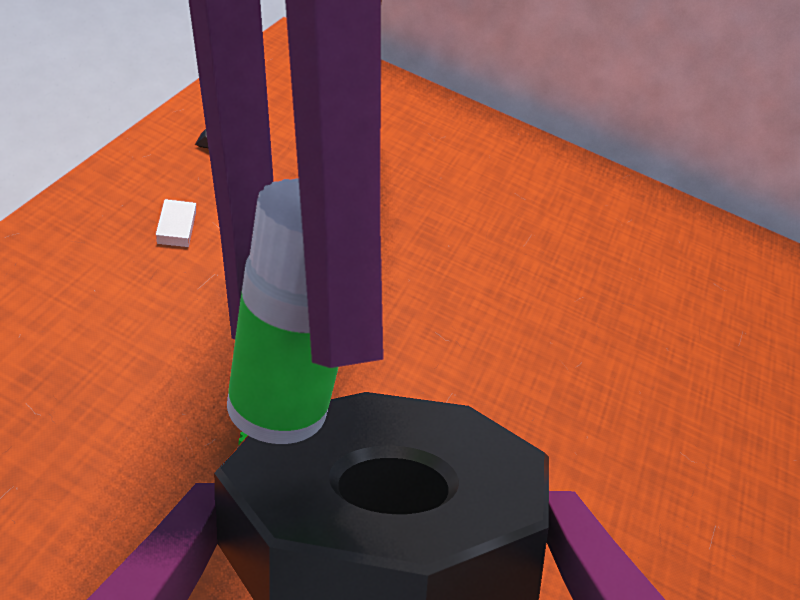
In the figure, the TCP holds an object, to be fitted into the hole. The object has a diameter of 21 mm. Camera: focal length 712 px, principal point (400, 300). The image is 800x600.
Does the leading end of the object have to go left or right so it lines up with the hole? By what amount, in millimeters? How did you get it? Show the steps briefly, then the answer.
Leading end at (276, 412), hole at (394, 477)
Gap along the axis ≈ 10.2 mm
Pushed straight in, it lands at (276, 455)
Its miss has a component of 118.5 px left
Scale that way ≈ 4.69 px/mm
Offset = 118.5 / 4.69 = 25.3 mm
Answer: 25.3 mm right
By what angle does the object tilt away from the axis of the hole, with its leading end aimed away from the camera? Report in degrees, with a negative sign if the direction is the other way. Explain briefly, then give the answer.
If it were straight, the object would be seen about 64° from end-on
It's seen about 45° from end-on
Its rear end leans 64 - 45 = 19° towards the camera, so its leading end points away from the camera
Answer: 19
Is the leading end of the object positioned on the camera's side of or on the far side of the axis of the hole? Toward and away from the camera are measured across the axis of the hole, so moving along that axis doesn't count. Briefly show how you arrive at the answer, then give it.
Leading end at (276, 412), hole at (394, 477)
Gap along the axis ≈ 10.2 mm
Pushed straight in, it lands at (276, 455)
Its miss has a component of 20.0 px away from the camera
Scale that way ≈ 2.4 px/mm
Offset = 20.0 / 2.4 = 8.3 mm
Answer: Far side
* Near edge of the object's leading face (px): (270, 442)
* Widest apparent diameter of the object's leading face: 80 px
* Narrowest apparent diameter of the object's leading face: 57 px
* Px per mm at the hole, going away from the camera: 2.5
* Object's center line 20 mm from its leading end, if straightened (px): (276, 324)
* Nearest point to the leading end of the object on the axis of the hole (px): (396, 433)
